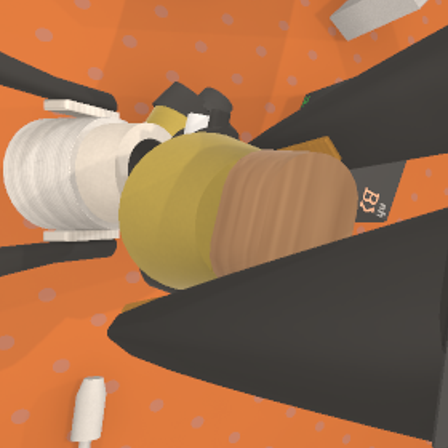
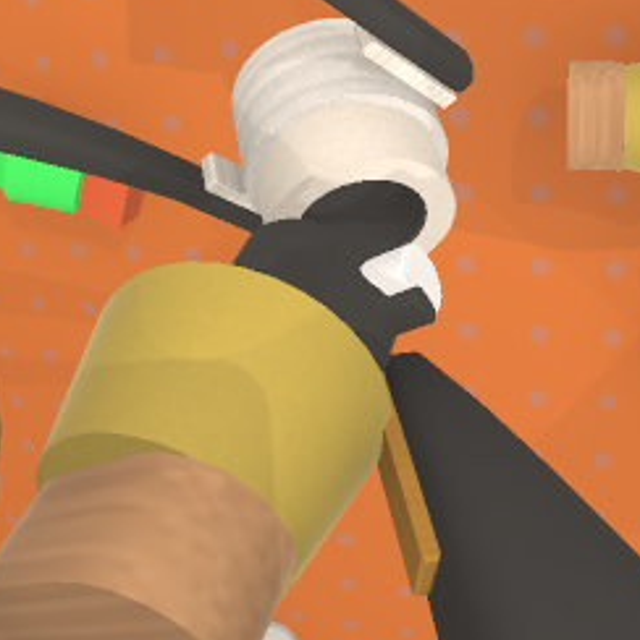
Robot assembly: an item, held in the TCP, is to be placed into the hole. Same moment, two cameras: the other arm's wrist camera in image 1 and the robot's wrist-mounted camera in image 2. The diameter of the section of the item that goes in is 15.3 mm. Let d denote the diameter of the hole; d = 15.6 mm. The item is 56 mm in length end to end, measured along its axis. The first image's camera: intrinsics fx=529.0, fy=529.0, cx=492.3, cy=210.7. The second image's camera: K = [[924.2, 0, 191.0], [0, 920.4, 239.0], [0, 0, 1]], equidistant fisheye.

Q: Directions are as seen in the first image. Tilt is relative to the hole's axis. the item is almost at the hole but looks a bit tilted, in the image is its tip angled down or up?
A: its tip is angled up.
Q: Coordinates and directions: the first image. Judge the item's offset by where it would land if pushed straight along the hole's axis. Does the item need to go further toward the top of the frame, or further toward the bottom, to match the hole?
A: Further toward the top
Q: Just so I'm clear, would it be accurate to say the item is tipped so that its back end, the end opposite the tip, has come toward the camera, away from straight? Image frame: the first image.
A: Yes
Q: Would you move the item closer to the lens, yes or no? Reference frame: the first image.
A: No
